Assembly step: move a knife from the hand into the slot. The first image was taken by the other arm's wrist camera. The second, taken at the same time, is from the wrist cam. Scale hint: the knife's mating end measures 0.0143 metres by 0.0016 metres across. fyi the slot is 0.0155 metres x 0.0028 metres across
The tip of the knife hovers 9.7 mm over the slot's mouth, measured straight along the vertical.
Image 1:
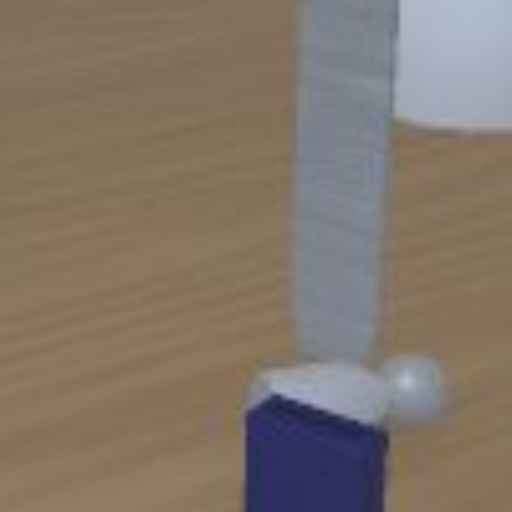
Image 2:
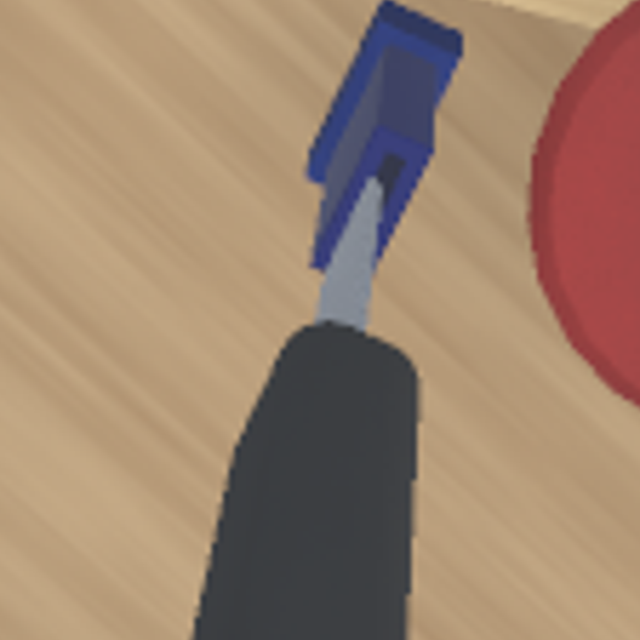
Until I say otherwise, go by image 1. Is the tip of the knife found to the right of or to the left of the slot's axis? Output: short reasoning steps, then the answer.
Tip at (333, 358), slot at (316, 421)
Gap along the axis ≈ 9.7 mm
Pushed straight in, it lands at (330, 416)
Its miss has a component of 13.8 px to the right
Scale that way ≈ 6.72 px/mm
Offset = 13.8 / 6.72 = 2.1 mm
Final answer: right
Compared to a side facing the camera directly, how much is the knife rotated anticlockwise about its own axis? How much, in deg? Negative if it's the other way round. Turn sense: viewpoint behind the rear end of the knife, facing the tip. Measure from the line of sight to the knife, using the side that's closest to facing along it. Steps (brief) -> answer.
Across its tip, its midline runs from (301, 348) to (366, 368)
Square to the camera, that would run from (295, 356) to (371, 360)
So it's rolled about 30° clockwise
Final answer: -30
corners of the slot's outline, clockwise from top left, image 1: (268, 410), (278, 403), (366, 432), (356, 439)
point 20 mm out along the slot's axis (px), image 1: (322, 298)
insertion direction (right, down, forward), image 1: [-0.05, 0.90, 0.44]
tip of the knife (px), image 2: (354, 217)
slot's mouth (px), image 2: (370, 209)
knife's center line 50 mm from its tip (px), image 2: (333, 361)
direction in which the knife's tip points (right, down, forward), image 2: [0.07, -0.36, 0.93]
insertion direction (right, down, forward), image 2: [0.07, -0.36, 0.93]
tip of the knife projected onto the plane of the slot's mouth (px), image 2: (357, 194)
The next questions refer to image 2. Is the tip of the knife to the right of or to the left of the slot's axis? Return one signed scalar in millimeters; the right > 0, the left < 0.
-1.9
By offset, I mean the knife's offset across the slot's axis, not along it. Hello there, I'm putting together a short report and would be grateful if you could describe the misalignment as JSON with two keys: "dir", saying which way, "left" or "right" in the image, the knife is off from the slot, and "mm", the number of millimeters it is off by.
{"dir": "left", "mm": 1.9}
